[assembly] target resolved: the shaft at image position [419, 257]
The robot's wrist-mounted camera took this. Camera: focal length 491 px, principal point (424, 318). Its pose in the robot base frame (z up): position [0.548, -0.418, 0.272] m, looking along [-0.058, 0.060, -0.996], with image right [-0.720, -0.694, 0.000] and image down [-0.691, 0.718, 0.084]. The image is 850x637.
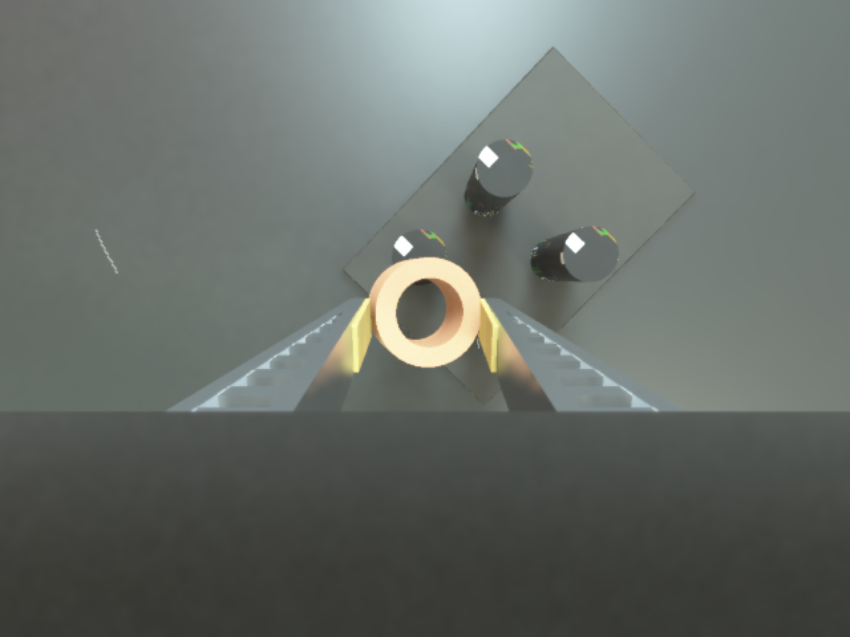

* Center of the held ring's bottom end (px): (416, 308)
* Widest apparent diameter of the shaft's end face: 56 px
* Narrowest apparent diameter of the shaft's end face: 55 px
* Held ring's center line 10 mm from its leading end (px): (424, 311)
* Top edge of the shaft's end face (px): (419, 229)
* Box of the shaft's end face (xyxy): [392, 229, 447, 285]
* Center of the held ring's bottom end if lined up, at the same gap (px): (419, 256)
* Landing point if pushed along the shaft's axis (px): (416, 307)
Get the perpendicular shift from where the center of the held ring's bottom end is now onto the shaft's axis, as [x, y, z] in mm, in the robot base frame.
[10.0, -11.8, 0.0]
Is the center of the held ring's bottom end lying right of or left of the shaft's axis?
Left
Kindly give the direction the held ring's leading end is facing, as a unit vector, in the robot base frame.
[0.18, 0.17, -0.97]
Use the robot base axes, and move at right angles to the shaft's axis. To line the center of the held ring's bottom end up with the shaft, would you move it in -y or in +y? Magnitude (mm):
-y, 12 mm
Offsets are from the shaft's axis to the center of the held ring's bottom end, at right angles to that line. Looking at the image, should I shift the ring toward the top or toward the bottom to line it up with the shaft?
Shift it toward the top of the image.
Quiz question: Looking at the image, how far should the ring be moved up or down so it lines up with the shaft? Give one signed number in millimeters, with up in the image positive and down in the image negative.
+15 mm
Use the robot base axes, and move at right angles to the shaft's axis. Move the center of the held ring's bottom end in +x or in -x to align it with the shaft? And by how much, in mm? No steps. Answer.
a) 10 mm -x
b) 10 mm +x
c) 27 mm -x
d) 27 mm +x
b
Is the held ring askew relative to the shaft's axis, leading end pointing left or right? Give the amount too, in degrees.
Left, 14.3°
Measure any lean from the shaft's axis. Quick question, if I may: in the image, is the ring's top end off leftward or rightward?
It is off 14.3° rightward.
